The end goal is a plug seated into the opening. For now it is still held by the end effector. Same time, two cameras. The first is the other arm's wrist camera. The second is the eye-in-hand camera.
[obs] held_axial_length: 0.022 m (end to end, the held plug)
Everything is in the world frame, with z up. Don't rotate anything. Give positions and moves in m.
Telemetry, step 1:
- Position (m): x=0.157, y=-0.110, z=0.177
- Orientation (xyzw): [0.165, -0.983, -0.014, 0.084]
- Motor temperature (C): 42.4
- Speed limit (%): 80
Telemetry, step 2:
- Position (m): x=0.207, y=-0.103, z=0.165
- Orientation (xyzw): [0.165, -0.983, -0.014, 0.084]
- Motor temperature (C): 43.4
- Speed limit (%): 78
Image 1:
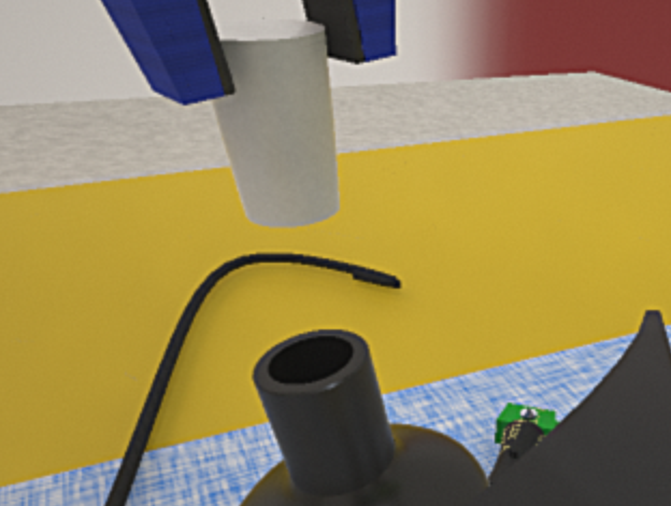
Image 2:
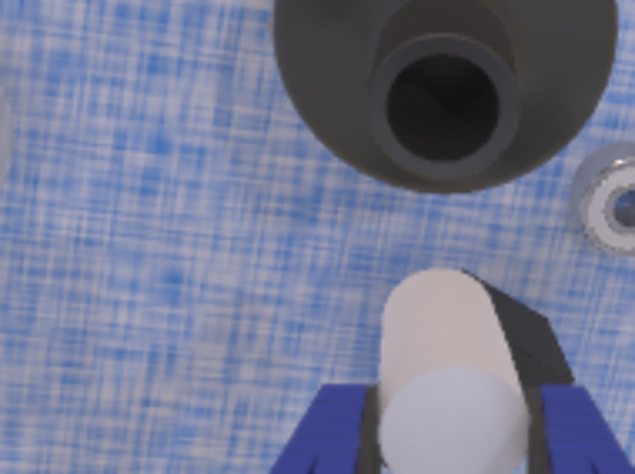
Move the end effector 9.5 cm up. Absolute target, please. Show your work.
Now at x=0.207, y=-0.103, z=0.165
Move by x=0.000, y=0.000, z=0.095
x: 0.207 + 0.000 = 0.207
y: -0.103 + 0.000 = -0.103
z: 0.165 + 0.095 = 0.260
So: x=0.207, y=-0.103, z=0.260

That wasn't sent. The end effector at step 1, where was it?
x=0.157, y=-0.110, z=0.177

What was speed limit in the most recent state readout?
78%
